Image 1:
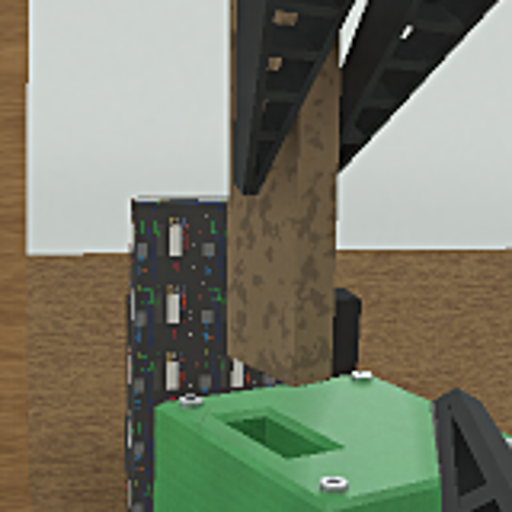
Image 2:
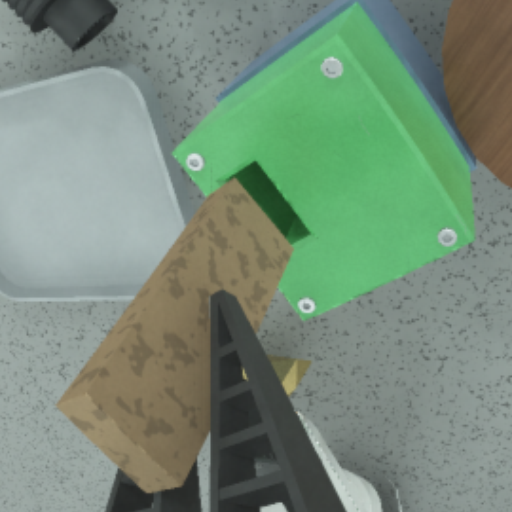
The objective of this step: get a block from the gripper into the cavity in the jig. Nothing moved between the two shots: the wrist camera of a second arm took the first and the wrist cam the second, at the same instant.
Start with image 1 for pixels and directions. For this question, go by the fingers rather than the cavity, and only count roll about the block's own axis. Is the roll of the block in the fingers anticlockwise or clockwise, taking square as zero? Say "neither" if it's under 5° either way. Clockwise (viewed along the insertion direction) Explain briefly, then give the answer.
Across its tip, its midline runs from [258, 371] to [295, 363]
Square in the fingers, that would run from [258, 371] to [295, 363]
So it's rolled about 0°
=> neither

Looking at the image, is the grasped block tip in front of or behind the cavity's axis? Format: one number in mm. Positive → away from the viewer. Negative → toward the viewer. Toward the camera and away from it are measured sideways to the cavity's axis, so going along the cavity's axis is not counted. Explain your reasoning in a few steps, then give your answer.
Image 1: tip at [277, 367], cavity at [276, 431]
Image 2: tip at [251, 221], cavity at [267, 209]
Let g be the gap along the axis, d the offset away from image 1's camera, and s the offset to the right in image 1
s ≈ -0.6 mm
In image 1 it looks 12.7 mm out along the axis: 0.94 g + 0.33 d = 12.7
In image 2 it looks 4.4 mm out along the axis: 0.52 g - 0.75 d - 0.4 s = 4.4
Solving: g = 12.4 mm, d = 3.1 mm
=> 3.1

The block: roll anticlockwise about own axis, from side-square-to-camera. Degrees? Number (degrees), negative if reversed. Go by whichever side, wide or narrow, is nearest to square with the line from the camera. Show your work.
Across its tip, its midline runs from [258, 371] to [295, 363]
Square to the camera, that would run from [254, 367] to [300, 368]
So it's rolled about 35° anticlockwise
=> 35
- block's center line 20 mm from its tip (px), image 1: [279, 269]
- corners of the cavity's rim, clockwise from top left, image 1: [221, 416], [266, 409], [336, 446], [289, 455]
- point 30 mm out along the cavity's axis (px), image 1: [284, 284]
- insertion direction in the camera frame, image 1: [-0.03, 0.97, 0.24]
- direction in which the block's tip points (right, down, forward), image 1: [0.00, 0.96, 0.28]
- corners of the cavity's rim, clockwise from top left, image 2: [223, 182], [254, 162], [310, 236], [278, 253]
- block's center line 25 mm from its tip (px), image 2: [218, 280]
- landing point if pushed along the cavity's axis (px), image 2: [264, 199]
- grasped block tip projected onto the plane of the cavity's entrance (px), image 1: [274, 426]
